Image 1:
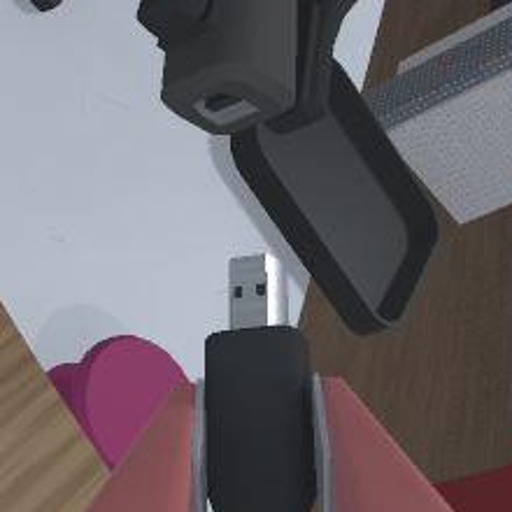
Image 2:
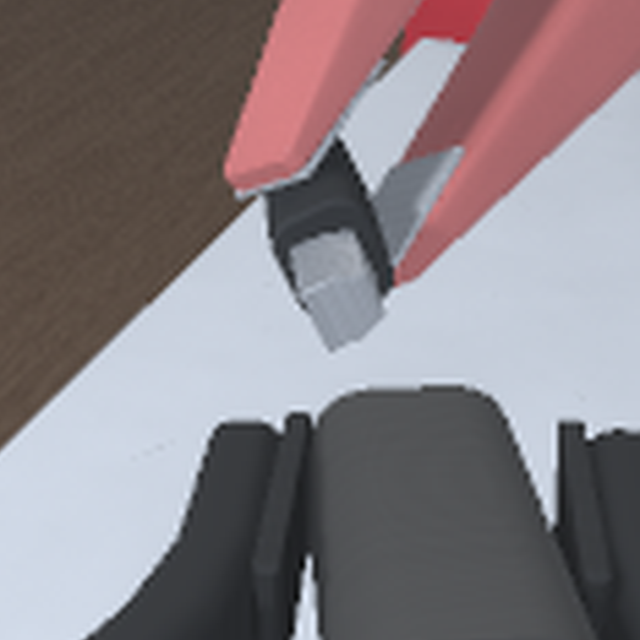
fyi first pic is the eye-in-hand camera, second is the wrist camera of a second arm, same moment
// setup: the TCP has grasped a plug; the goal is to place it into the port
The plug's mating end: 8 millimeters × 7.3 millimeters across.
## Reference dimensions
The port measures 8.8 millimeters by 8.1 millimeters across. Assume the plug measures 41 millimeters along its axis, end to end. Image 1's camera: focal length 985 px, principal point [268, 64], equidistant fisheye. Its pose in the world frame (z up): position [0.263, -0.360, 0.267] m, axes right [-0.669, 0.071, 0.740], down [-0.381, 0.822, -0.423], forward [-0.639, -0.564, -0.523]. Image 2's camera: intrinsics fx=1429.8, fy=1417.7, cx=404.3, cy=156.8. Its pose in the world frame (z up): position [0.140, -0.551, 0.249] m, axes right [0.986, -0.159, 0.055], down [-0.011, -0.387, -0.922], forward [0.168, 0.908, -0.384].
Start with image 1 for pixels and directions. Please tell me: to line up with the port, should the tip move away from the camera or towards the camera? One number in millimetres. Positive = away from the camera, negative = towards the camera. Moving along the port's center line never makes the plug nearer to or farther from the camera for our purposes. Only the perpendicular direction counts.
0

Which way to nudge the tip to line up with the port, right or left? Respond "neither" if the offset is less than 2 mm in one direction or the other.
Left

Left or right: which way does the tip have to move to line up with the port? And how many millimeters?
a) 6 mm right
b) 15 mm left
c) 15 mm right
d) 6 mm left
d

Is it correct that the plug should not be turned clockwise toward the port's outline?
Yes

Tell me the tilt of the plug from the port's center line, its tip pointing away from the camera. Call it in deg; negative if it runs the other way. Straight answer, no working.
1

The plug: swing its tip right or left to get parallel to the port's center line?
Right

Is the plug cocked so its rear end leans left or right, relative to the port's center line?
Right
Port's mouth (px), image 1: [223, 108]
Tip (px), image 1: [255, 263]
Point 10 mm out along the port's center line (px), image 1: [220, 162]
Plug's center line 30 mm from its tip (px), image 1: [261, 458]
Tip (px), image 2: [345, 310]
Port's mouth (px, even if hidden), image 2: [412, 480]
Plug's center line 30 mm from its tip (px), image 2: [320, 202]
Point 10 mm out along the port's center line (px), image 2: [399, 426]
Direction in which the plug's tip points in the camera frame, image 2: [0.14, 0.35, -0.92]
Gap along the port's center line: 27 mm
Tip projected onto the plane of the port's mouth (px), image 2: [370, 435]
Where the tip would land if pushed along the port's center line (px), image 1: [260, 108]
